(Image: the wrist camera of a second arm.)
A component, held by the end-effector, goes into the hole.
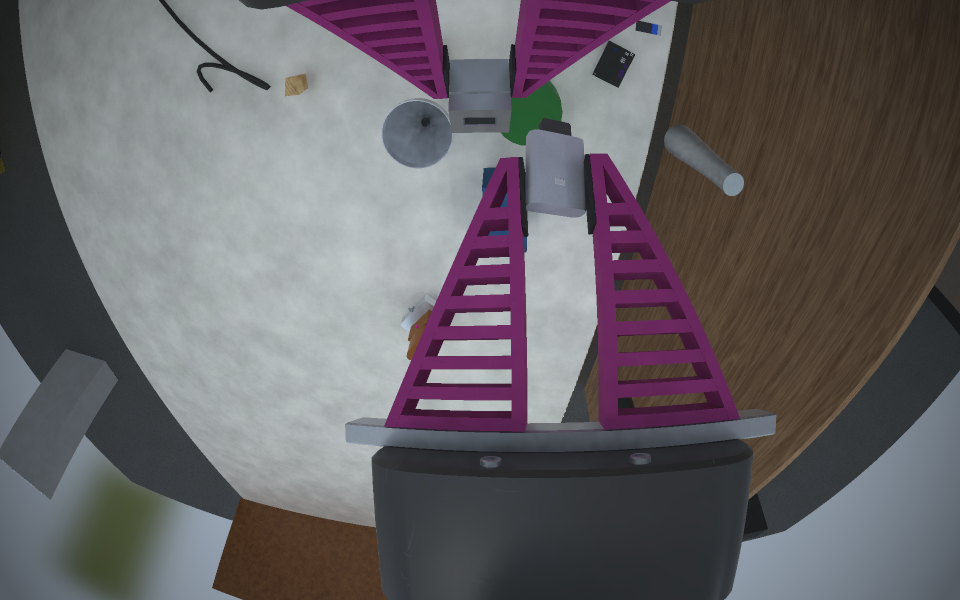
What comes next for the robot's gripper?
Tilt the component's rear end 4° right, pivoting on its tip. Turn it 11° counterclockwise, as seen from its rear end. Move the component 23.7 mm left and 13.7 mm farther from the camera. Then slide it straight in.
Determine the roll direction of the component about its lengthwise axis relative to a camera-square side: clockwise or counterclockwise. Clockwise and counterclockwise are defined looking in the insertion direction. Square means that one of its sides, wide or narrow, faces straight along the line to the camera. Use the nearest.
clockwise
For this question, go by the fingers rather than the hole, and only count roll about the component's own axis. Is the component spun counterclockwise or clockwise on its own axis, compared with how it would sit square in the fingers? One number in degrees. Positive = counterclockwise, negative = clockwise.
-21
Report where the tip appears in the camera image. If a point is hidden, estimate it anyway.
x=554, y=122
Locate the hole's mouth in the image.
x=480, y=121
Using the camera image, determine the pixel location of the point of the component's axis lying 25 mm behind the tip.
x=555, y=198
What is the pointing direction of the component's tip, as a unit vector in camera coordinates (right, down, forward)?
[0.05, -0.99, 0.12]
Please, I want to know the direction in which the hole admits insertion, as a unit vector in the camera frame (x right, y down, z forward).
[-0.01, -0.99, 0.13]
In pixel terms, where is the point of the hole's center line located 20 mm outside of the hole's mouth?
x=480, y=173
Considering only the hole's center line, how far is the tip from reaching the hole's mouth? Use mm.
10.3 mm
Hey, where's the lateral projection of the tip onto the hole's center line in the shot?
x=480, y=147
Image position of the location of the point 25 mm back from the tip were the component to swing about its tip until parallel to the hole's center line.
x=561, y=198
